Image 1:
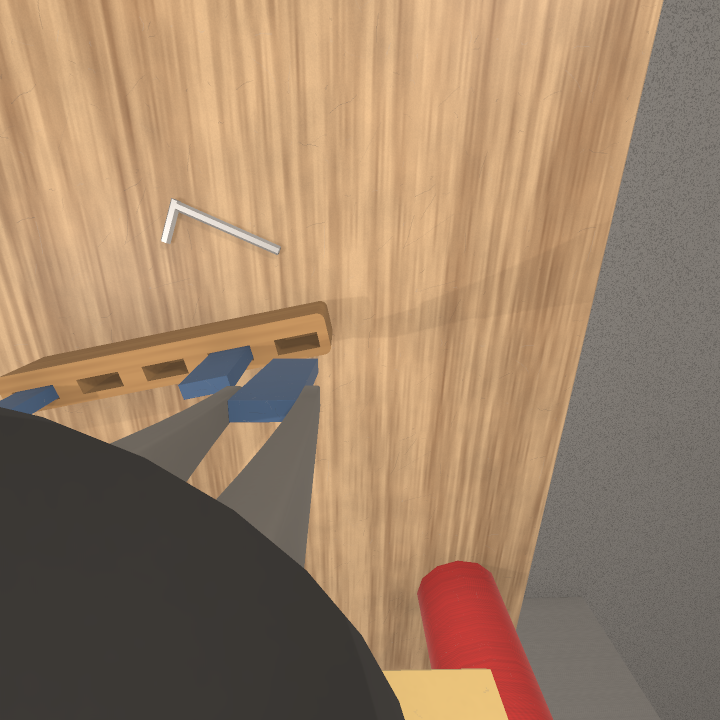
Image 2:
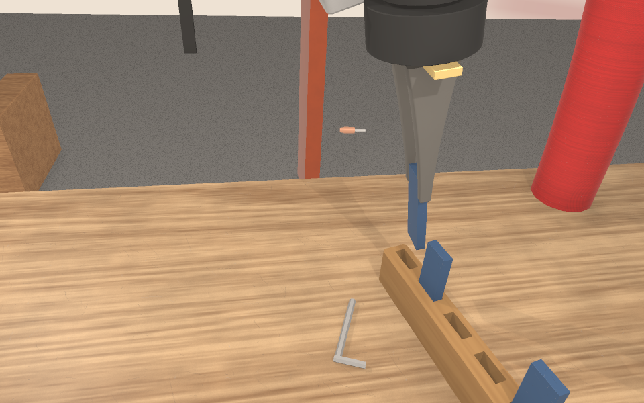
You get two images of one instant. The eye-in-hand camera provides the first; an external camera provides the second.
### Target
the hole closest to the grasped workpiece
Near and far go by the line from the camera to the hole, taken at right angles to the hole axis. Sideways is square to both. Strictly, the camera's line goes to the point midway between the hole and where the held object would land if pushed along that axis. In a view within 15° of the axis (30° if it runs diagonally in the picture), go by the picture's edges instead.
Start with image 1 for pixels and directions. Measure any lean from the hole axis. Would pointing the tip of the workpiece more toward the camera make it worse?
No
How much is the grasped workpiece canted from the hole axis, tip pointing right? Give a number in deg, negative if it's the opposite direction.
5
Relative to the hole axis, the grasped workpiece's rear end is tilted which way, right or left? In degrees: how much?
Left, 5 degrees
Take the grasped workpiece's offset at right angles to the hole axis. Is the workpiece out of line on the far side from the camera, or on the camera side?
On the far side from the camera, 6 mm.
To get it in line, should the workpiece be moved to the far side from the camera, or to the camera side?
To the camera side, 6 mm.
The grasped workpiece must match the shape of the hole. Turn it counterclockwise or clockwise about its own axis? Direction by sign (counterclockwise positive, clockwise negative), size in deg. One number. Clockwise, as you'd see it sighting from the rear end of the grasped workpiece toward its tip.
11
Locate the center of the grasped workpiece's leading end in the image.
(296, 365)
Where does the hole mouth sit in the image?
(297, 343)
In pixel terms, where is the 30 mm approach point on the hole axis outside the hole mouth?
(290, 360)
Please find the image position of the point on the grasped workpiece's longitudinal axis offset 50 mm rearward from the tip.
(278, 389)
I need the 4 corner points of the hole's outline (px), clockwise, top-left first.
(273, 340), (316, 331), (320, 347), (278, 355)
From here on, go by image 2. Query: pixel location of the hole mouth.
(406, 258)
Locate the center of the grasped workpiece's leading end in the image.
(416, 240)
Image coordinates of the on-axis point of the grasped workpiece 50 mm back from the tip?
(417, 198)
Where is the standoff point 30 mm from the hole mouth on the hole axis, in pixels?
(411, 234)
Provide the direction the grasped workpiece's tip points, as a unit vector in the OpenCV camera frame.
[0.09, 0.77, 0.63]
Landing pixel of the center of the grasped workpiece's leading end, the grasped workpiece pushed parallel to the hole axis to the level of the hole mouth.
(412, 257)
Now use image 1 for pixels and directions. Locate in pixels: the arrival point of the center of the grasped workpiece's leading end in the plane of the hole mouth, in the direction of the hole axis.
(300, 353)
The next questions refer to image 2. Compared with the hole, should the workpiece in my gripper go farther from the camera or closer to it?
It should go closer to the camera.
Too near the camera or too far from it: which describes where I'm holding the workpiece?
Too far from it.
